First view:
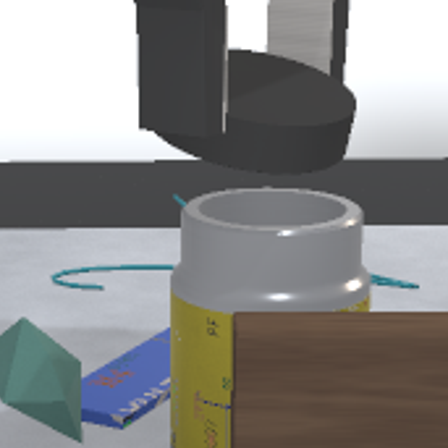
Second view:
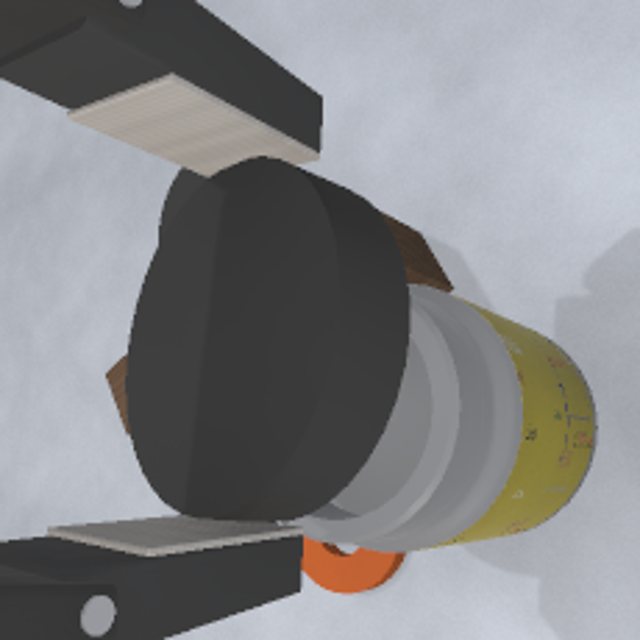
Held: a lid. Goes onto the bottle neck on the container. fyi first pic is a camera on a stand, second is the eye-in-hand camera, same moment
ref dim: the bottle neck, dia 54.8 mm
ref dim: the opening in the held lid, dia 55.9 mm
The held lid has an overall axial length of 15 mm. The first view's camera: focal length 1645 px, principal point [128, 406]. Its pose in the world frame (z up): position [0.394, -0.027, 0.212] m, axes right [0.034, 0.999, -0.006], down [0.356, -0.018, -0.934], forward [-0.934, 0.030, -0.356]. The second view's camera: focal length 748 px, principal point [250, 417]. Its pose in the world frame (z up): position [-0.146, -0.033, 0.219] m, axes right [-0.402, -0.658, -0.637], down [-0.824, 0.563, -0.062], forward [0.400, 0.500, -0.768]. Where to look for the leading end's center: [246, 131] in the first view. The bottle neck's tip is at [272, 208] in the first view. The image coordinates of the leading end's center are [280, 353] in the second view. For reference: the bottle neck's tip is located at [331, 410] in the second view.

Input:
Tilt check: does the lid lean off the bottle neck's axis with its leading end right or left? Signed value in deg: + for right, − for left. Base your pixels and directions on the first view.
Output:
-10
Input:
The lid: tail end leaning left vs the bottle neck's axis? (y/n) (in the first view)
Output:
No
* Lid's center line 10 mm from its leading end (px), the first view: [252, 99]
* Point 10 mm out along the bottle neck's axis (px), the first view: [272, 175]
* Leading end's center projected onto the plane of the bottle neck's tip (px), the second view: [353, 368]
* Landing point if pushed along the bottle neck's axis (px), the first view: [244, 211]
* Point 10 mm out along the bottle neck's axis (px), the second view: [303, 406]
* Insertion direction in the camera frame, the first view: [0.01, 0.93, 0.36]
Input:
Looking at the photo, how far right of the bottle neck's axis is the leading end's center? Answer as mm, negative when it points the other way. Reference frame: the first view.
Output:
-8
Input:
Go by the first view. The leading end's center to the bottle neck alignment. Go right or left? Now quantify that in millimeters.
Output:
Right, 8 mm
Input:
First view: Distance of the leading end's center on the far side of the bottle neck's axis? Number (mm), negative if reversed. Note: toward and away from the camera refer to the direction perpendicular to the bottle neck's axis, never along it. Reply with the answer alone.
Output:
-5
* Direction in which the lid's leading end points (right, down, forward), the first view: [-0.15, 0.84, 0.51]
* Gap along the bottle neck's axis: 24 mm
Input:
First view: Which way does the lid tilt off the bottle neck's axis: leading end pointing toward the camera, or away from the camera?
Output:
Away
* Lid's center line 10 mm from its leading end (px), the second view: [235, 342]
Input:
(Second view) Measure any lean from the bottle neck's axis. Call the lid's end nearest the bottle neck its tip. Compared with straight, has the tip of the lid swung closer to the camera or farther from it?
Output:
closer
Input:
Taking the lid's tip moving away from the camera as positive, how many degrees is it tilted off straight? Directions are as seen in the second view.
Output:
-14°
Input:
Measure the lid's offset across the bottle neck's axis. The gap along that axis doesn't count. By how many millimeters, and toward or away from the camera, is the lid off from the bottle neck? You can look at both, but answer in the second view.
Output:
3 mm toward the camera.
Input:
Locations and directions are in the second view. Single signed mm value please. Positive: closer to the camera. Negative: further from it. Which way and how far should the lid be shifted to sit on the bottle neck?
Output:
-3
